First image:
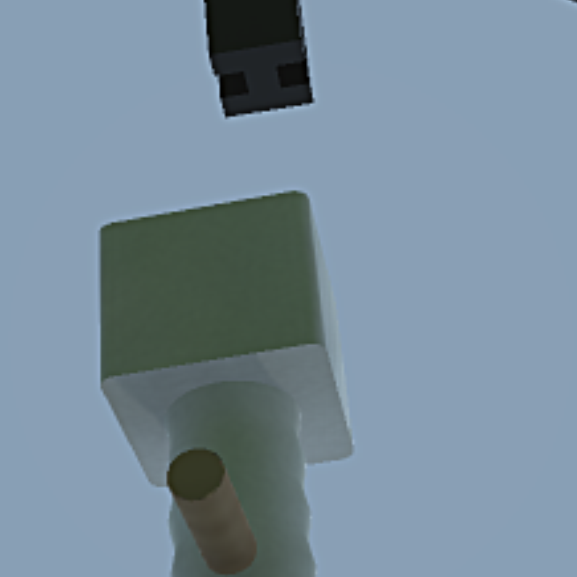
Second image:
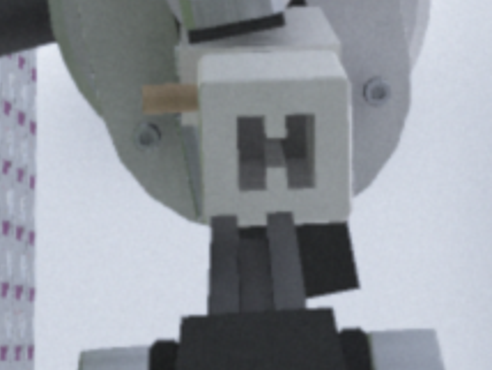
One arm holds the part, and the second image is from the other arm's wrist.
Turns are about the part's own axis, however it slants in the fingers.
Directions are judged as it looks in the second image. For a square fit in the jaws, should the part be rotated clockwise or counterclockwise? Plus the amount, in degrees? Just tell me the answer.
counterclockwise, 10°

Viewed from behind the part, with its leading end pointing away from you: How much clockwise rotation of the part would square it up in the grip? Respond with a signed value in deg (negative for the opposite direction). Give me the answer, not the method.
10

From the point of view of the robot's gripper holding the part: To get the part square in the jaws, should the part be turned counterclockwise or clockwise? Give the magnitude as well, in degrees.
clockwise, 10°

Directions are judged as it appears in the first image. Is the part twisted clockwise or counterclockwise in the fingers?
counterclockwise

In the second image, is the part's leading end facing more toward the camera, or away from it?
toward
